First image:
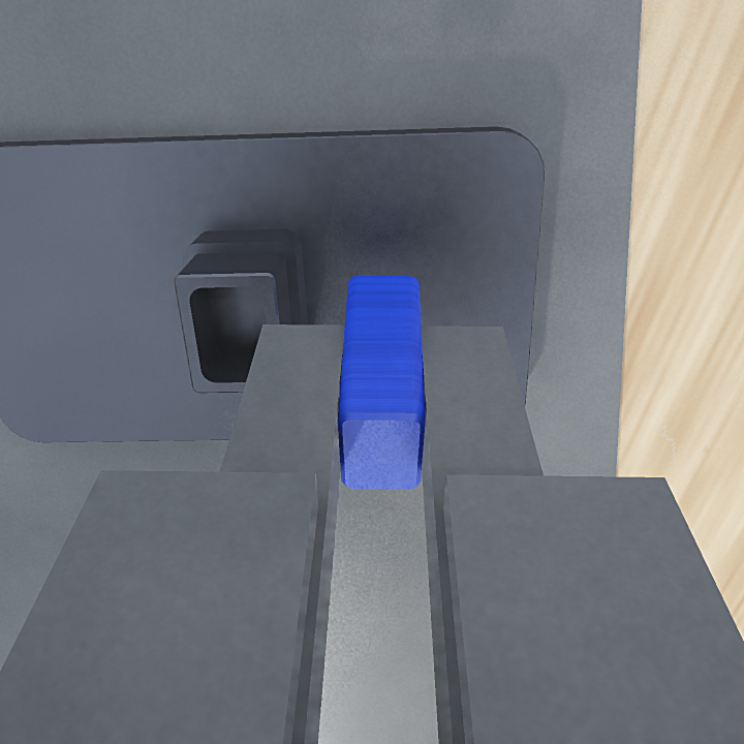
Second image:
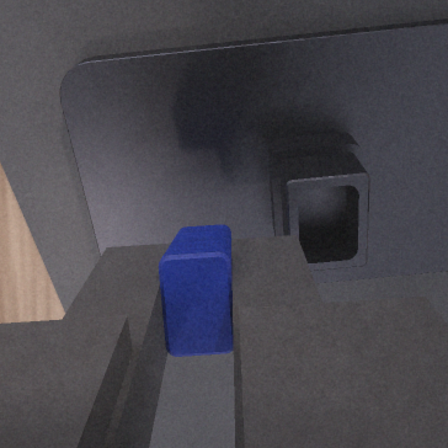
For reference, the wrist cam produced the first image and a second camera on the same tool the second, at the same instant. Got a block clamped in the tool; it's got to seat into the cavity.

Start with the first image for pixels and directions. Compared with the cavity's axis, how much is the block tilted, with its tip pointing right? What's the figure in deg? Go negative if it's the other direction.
-5.8
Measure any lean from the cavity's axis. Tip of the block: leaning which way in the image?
Left
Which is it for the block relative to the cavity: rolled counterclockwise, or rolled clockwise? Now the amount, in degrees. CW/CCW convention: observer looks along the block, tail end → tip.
2.0° clockwise
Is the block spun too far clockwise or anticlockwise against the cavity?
clockwise
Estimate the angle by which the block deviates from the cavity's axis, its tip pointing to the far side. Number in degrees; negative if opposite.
-18.2
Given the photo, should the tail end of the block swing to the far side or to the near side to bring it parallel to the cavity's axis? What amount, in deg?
18.2° to the near side
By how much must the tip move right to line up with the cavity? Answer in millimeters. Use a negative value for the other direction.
-24.5
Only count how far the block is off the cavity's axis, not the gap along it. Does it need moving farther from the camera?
Yes.
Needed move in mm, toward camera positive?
-14.0 mm
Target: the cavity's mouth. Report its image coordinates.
(231, 336)
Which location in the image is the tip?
(383, 313)
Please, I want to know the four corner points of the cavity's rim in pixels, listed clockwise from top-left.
(187, 288), (262, 286), (272, 381), (203, 383)
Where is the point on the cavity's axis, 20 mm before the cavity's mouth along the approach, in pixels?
(203, 388)
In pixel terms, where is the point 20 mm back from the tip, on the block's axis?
(381, 399)
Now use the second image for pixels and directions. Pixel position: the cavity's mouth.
(328, 226)
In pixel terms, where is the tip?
(206, 263)
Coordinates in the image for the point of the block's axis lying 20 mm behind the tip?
(201, 288)
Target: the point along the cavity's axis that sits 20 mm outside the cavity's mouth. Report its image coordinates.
(349, 275)
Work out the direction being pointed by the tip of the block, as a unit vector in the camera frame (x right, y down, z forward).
[0.00, -0.15, 0.99]
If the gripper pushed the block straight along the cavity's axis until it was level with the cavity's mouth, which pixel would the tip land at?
(207, 257)
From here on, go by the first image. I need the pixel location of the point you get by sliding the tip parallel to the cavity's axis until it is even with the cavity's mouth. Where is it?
(383, 307)
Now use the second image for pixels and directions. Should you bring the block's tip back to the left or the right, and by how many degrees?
The right, 2.1°
